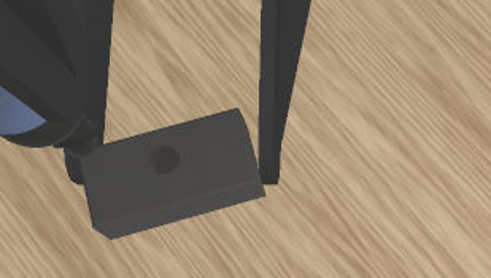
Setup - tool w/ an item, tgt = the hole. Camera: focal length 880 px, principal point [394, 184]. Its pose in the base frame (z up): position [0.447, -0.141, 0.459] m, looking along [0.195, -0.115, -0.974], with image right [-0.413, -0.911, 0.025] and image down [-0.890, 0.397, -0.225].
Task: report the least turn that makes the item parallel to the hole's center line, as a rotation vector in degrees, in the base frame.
[0, 1, 0]
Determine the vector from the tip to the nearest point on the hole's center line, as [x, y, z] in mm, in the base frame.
[-1.8, -12.8, 0.1]
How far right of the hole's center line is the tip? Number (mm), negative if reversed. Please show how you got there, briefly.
Tip at [81, 142], hole at [164, 159]
Gap along the axis ≈ 26.1 mm
Pushed straight in, it lands at [115, 173]
Its miss has a component of 48.0 px left
Scale that way ≈ 3.87 px/mm
Offset = 48.0 / 3.87 = 12.4 mm
Final answer: -12.4
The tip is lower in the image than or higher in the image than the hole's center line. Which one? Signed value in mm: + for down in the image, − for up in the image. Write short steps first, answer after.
Tip at [81, 142], hole at [164, 159]
Gap along the axis ≈ 26.1 mm
Pushed straight in, it lands at [115, 173]
Its miss has a component of 13.7 px down in the image
Scale that way ≈ 3.72 px/mm
Offset = 13.7 / 3.72 = 3.7 mm
Final answer: 3.7
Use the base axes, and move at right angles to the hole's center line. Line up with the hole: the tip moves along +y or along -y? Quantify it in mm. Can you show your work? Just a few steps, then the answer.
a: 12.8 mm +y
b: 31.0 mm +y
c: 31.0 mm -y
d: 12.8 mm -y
Move right ≈ 12.4 mm, along [-0.41, -0.91, 0.01]
Move down in the image ≈ -3.7 mm, along [-0.91, 0.41, 0.03]
y: 12.4 × -0.91 + -3.7 × 0.41 = -12.8 mm
Final answer: d
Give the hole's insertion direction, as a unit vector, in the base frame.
[-0.04, 0.00, -1.00]
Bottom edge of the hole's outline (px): [163, 174]
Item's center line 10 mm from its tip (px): [67, 129]
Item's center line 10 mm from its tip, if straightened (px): [66, 128]
